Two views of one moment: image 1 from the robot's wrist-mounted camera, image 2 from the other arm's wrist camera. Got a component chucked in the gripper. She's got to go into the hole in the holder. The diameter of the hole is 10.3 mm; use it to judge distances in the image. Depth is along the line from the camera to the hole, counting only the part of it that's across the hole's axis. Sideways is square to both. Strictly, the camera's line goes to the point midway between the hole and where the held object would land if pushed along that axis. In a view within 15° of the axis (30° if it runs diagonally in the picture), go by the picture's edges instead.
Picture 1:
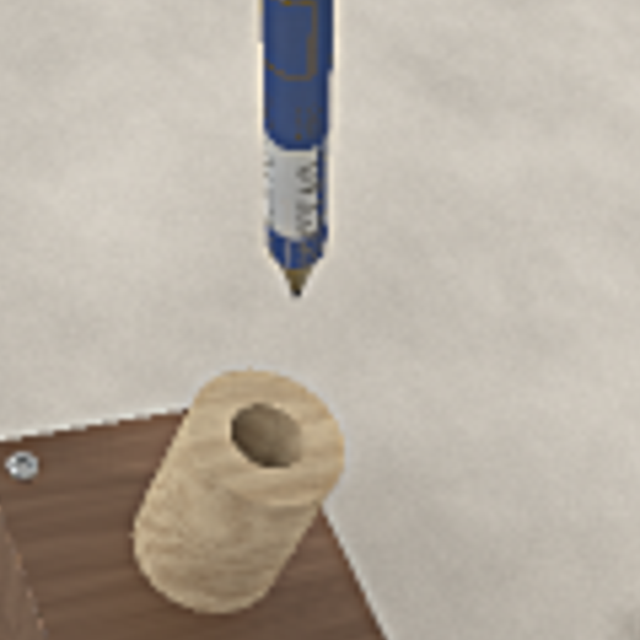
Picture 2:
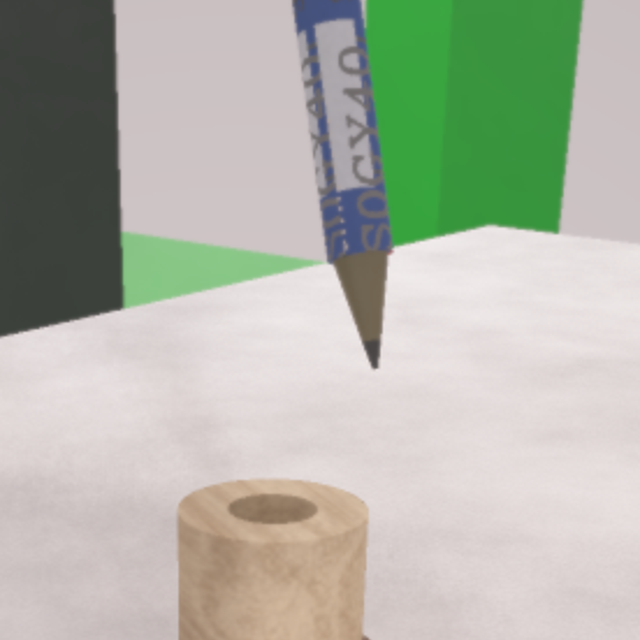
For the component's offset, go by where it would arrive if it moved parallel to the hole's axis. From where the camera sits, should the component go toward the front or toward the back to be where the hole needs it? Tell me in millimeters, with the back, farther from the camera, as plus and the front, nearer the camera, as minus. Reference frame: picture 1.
-10 mm
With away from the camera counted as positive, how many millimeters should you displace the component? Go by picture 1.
-10 mm
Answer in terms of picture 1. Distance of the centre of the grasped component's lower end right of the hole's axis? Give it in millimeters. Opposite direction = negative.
-5
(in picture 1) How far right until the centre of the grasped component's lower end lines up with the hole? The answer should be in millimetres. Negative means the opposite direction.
5
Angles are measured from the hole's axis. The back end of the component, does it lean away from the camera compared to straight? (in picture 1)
No
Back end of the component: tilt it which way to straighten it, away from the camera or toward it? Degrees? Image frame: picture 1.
Away from the camera, 17°
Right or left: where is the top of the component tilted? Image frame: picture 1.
left
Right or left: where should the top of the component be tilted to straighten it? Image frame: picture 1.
right
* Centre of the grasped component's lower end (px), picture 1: (296, 296)
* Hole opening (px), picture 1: (267, 436)
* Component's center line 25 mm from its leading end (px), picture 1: (297, 180)
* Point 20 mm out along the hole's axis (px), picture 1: (319, 343)
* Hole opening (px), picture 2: (272, 508)
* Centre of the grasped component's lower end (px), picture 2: (375, 368)
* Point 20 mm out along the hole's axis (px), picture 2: (276, 330)
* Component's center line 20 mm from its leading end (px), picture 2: (350, 180)
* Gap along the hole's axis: 16 mm
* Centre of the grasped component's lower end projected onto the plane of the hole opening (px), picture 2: (368, 506)
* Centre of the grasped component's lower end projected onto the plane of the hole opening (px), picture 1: (258, 369)
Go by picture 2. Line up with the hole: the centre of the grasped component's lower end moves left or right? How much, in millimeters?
11 mm left
